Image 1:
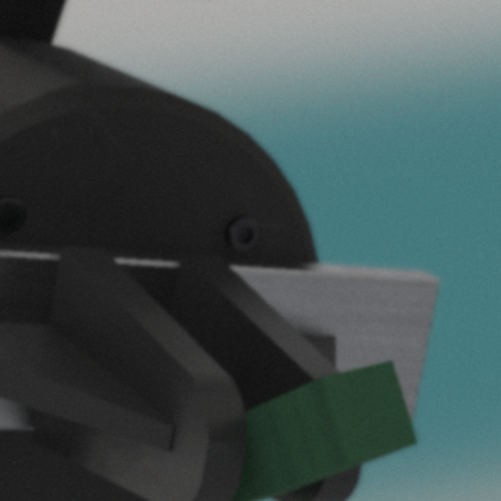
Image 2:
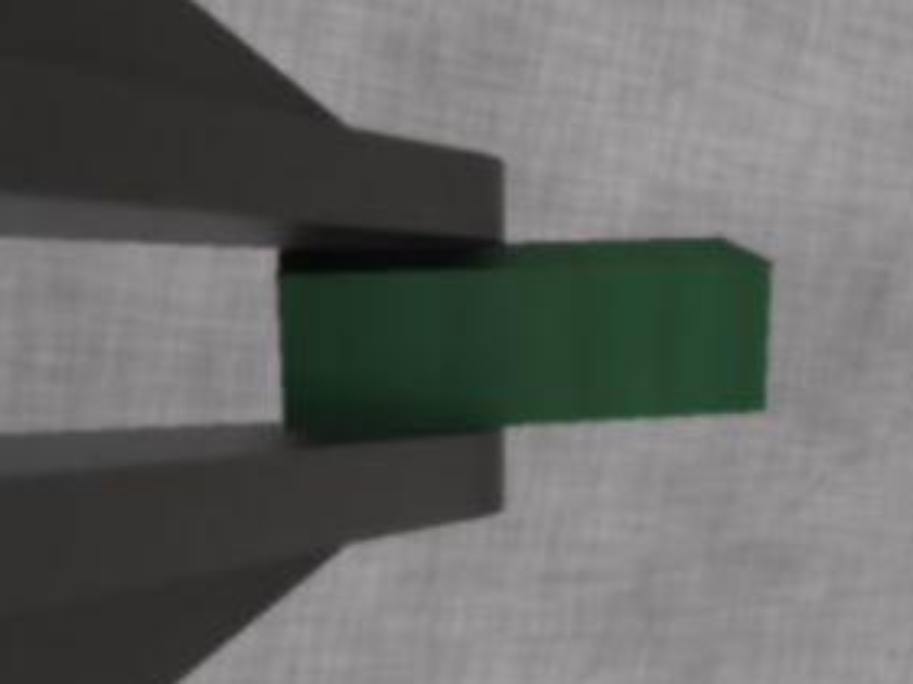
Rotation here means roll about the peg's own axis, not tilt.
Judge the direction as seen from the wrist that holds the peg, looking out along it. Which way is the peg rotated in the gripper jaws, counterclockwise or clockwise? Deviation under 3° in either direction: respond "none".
Clockwise
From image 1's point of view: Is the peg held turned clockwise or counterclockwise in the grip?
Counterclockwise
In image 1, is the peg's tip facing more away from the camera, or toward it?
Toward
